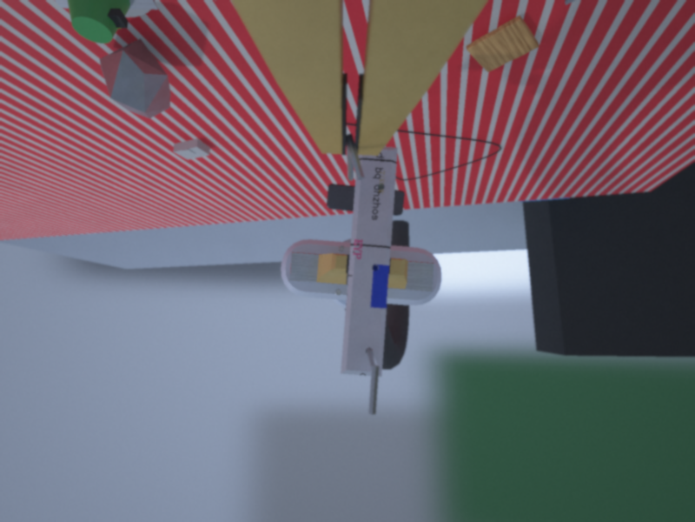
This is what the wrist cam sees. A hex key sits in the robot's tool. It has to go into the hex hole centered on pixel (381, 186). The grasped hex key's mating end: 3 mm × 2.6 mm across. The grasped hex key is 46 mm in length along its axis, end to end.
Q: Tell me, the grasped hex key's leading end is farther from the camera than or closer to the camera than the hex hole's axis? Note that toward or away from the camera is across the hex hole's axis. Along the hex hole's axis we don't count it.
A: Farther
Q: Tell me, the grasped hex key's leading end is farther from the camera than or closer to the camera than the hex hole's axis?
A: Farther
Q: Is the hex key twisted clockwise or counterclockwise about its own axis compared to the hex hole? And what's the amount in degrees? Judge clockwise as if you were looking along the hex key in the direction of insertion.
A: Hard to tell from this view: probably between 15 deg counterclockwise and 53 deg counterclockwise. A closer look or another angle would help.
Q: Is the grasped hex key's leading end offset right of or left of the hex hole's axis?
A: Left
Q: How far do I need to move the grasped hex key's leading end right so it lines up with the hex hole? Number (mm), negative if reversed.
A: 15.4
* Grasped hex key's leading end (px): (350, 178)
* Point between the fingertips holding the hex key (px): (350, 145)
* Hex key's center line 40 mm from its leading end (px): (349, 144)
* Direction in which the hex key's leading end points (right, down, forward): [0.02, 0.11, 0.99]
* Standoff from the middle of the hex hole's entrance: 0.2 mm
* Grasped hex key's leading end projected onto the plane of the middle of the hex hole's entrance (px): (350, 178)
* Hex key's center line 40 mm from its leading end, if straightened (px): (351, 148)
